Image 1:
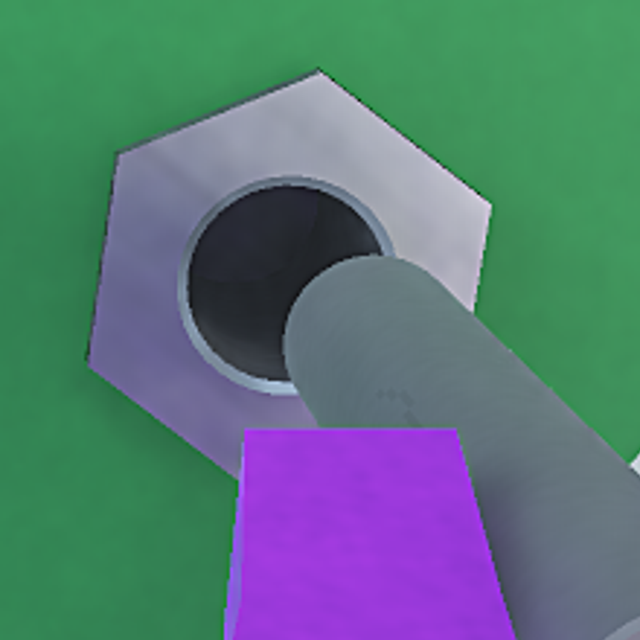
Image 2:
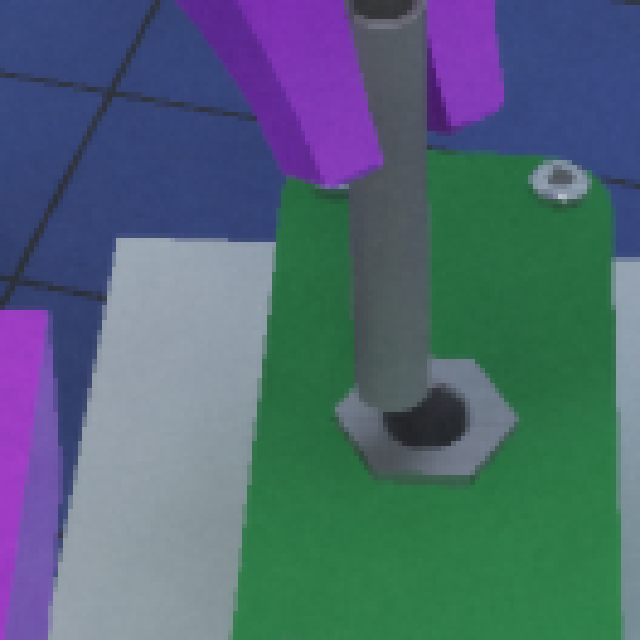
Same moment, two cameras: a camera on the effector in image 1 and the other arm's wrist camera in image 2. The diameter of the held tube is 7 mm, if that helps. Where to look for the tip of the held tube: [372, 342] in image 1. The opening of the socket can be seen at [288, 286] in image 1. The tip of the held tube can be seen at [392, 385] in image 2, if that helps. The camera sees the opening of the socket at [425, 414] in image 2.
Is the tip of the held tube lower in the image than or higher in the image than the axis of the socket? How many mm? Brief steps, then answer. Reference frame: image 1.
Tip at [372, 342], socket at [288, 286]
Gap along the axis ≈ 4.3 mm
Pushed straight in, it lands at [358, 323]
Its miss has a component of 36.6 px toward the bottom of the picture
Scale that way ≈ 24.09 px/mm
Offset = 36.6 / 24.09 = 1.5 mm
So: 1.5 mm lower
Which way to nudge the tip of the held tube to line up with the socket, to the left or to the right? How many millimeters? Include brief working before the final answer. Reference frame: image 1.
Tip at [372, 342], socket at [288, 286]
Gap along the axis ≈ 4.3 mm
Pushed straight in, it lands at [358, 323]
Its miss has a component of 71.4 px to the right
Scale that way ≈ 24.57 px/mm
Offset = 71.4 / 24.57 = 2.9 mm
So: 2.9 mm left
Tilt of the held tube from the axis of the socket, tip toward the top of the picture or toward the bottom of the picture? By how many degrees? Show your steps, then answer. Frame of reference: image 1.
Tip at [372, 342]
30 mm back along its center line: [546, 556]
If it were straight, that would be at [514, 539]
The difference has a component of 16.8 px toward the bottom of the picture
At about 33.6 px/mm, that's 16.8 / 33.6 = 0.5 mm
Its rear end leans asin(0.5 / 30) = 1° that way, so its tip points toward the top of the picture
So: 1 degree up
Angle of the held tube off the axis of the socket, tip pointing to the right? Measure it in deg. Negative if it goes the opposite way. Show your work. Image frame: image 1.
Tip at [372, 342]
30 mm back along its center line: [546, 556]
If it were straight, that would be at [514, 539]
The difference has a component of 33.0 px to the right
At about 34.88 px/mm, that's 33.0 / 34.88 = 0.9 mm
Its rear end leans asin(0.9 / 30) = 2° that way, so its tip points to the left
So: -2
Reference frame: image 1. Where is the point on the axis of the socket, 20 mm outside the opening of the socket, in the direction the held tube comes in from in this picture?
[351, 385]
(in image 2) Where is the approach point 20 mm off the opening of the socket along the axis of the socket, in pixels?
[431, 262]
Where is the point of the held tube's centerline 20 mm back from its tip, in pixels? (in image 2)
[388, 230]
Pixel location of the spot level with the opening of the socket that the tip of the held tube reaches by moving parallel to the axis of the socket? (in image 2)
[391, 416]
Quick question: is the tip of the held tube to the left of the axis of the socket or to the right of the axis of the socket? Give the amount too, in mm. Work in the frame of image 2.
3.2 mm left
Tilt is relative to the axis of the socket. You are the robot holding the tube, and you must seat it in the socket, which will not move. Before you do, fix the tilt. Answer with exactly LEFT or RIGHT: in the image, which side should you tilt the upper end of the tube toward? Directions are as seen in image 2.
RIGHT
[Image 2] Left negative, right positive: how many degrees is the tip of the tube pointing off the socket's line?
2°
